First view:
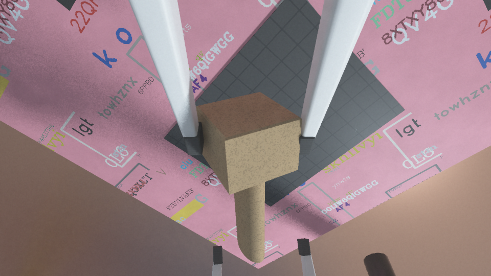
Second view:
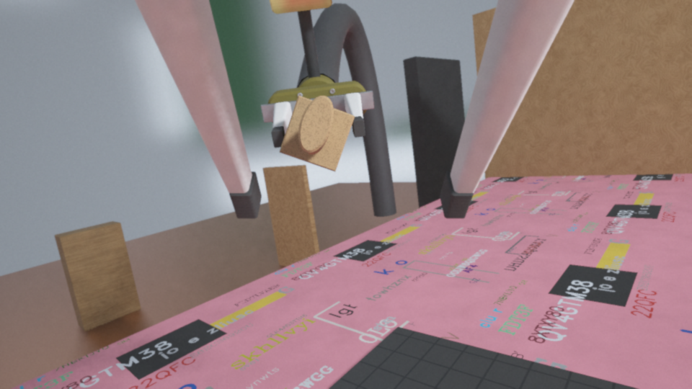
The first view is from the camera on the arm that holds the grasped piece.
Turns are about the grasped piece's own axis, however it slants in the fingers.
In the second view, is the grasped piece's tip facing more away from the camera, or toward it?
toward
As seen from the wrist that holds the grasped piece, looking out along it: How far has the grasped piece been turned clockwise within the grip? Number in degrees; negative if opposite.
-27
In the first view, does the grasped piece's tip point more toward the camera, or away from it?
away
